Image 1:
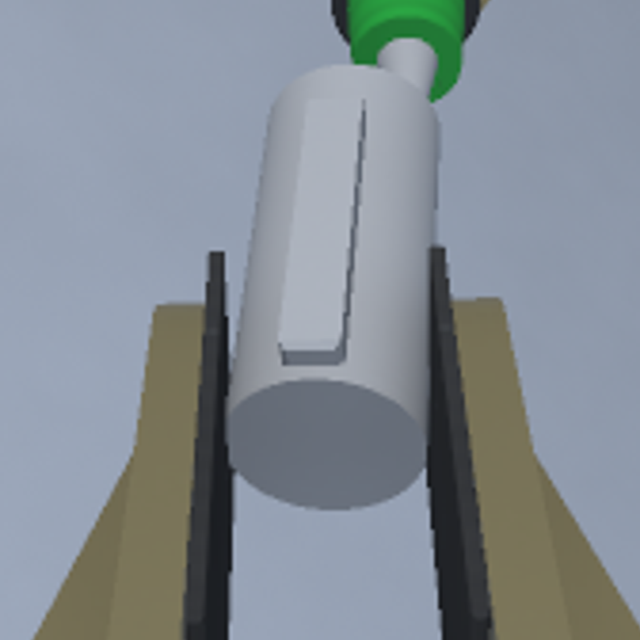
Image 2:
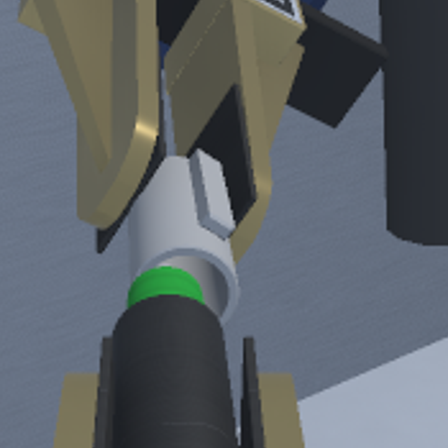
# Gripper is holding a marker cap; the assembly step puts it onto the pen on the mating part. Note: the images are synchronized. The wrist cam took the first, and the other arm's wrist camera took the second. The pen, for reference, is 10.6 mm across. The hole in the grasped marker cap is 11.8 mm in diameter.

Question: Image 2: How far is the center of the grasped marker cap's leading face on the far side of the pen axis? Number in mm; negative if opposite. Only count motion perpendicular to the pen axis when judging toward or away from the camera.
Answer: 4.2
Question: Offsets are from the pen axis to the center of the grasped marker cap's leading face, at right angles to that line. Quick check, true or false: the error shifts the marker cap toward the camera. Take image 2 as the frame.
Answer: False
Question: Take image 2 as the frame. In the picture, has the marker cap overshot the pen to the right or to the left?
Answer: It has overshot to the right.
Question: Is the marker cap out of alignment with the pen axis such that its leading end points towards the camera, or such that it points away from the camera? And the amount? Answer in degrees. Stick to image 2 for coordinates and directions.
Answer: towards, 6°
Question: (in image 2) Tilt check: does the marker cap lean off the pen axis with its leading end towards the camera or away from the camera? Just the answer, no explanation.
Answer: towards
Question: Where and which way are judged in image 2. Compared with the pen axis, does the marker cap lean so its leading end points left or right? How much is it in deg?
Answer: right, 1°
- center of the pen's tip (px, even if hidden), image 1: (407, 102)
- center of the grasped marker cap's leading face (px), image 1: (353, 128)
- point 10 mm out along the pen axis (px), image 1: (408, 174)
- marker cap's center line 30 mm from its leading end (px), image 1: (328, 401)
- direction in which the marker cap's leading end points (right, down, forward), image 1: [0.10, -0.67, 0.74]
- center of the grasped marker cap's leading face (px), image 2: (185, 295)
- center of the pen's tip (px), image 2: (163, 273)
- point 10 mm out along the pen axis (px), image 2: (160, 236)
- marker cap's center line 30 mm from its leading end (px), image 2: (174, 209)
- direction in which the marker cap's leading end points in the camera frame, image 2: [0.04, 0.43, -0.90]
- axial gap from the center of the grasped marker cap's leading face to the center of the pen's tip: 0.9 mm
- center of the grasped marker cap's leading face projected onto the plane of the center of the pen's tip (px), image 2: (185, 299)
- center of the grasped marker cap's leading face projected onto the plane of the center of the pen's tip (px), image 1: (353, 122)
